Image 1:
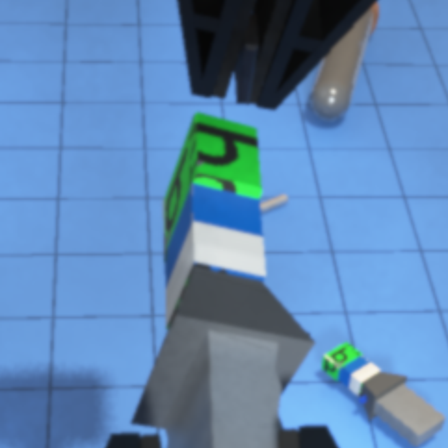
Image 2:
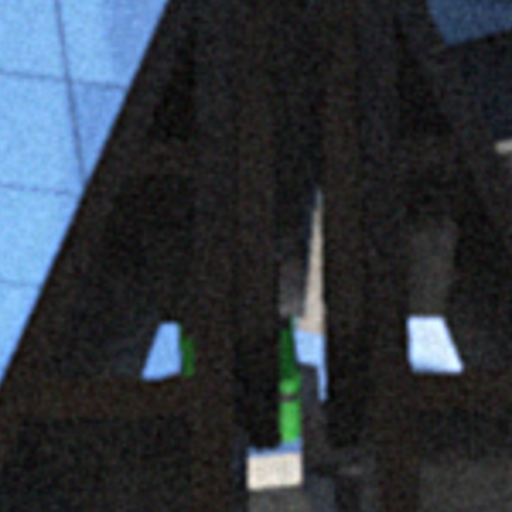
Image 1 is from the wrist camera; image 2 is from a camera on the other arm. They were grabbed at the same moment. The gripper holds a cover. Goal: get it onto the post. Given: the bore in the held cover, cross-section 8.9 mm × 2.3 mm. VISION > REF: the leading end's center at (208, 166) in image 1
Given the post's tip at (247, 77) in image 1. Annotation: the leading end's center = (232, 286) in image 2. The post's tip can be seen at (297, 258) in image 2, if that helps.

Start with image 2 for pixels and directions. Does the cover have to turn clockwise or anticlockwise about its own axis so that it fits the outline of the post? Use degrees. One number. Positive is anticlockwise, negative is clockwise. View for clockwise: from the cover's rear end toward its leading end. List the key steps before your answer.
Across its leading end, its midline runs from (174, 291) to (290, 281)
Matched to the post, that would run from (174, 280) to (289, 291)
So it's rolled about 12° clockwise
=> 12
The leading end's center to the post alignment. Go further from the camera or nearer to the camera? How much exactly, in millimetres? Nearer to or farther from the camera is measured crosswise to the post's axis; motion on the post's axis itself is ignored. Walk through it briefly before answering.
Image 2: leading end at (232, 286), post at (297, 258)
Image 1: leading end at (208, 166), post at (247, 77)
Let g be the gap along the axis, d the offset away from image 2's camera, and s the offset to the right in image 2
s ≈ -4.1 mm
In image 2 it looks 1.8 mm out along the axis: 0.5 g - 0.87 d - 0.04 s = 1.8
In image 1 it looks 9.1 mm out along the axis: 0.6 g + 0.75 d + 0.27 s = 9.1
Solving: g = 11.3 mm, d = 4.6 mm
=> nearer, 4.6 mm
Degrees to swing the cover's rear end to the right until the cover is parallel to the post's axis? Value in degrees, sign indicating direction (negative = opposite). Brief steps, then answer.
Leading end at (232, 286)
10 mm back along its center line: (236, 353)
If it were straight, that would be at (236, 354)
The difference has a component of 0.1 px to the right
At about 14.11 px/mm, that's 0.1 / 14.11 = 0.0 mm
Its rear end leans asin(0.0 / 10) = 0° that way
=> 0
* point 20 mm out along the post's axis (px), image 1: (255, 195)
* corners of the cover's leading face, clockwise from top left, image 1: (194, 109), (258, 126), (219, 216), (161, 202)
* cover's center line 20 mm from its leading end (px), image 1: (213, 294)
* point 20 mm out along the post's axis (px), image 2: (297, 402)
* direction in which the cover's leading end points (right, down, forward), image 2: [0.02, -0.52, -0.85]
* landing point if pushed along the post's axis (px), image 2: (226, 195)
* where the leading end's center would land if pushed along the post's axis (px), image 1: (205, 102)
